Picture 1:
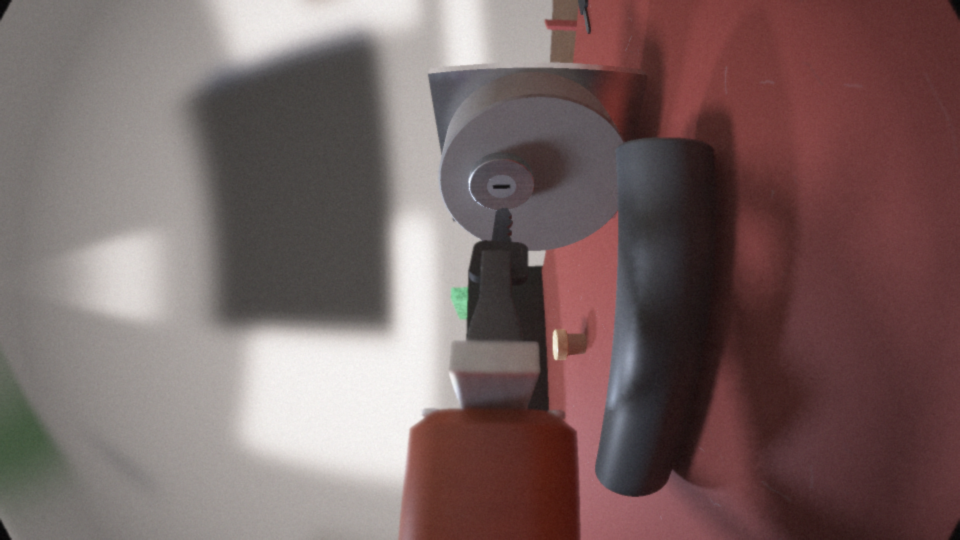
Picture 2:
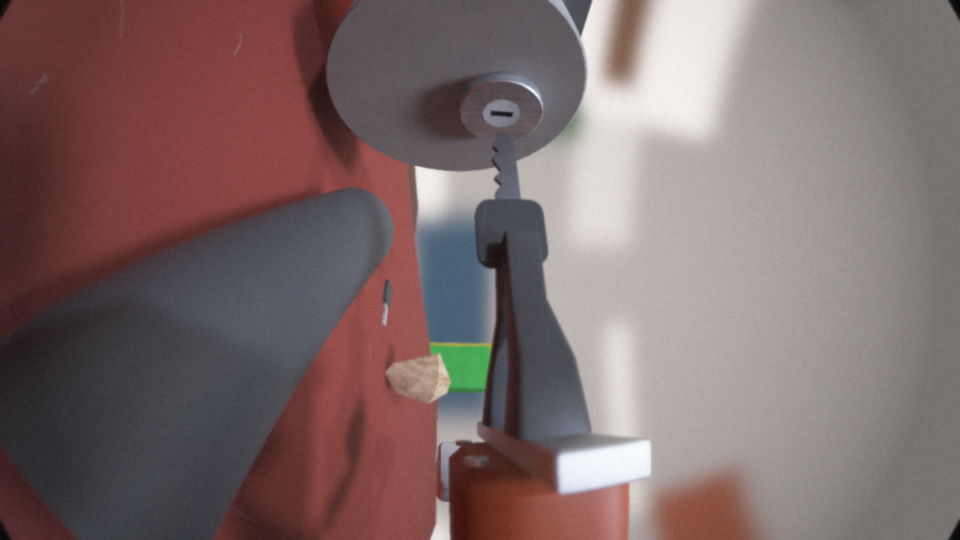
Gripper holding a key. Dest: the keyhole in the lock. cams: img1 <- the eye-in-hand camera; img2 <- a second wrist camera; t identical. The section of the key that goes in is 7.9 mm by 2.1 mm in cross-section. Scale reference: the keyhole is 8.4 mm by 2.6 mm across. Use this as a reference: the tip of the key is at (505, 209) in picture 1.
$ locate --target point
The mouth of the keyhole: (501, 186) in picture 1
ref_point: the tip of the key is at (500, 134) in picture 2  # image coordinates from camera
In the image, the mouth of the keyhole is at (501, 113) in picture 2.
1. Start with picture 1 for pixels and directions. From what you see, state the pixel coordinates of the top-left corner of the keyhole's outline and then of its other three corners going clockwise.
(492, 184), (510, 184), (510, 188), (492, 189)

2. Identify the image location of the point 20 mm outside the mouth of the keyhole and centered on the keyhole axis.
(502, 214)

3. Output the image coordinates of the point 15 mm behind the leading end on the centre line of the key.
(503, 228)

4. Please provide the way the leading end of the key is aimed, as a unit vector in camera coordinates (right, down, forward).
[0.11, -0.67, 0.74]

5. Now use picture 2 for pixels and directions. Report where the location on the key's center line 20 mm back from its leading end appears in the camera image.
(506, 184)

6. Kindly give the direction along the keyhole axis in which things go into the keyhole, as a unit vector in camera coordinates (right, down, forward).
[0.00, -0.92, 0.39]

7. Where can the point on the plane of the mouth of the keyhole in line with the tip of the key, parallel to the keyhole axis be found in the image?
(499, 108)

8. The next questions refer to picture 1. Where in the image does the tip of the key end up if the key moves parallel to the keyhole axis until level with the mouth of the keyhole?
(504, 190)

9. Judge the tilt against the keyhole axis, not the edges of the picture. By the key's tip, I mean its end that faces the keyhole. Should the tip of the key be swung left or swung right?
It should be swung left.

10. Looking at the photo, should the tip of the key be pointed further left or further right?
It should be pointed further left.

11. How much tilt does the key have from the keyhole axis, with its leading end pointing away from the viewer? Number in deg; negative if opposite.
9.6

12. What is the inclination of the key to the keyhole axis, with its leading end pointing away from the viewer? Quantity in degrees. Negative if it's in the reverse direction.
9.6

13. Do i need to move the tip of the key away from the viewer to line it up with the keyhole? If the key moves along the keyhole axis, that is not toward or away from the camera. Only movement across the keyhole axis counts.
no
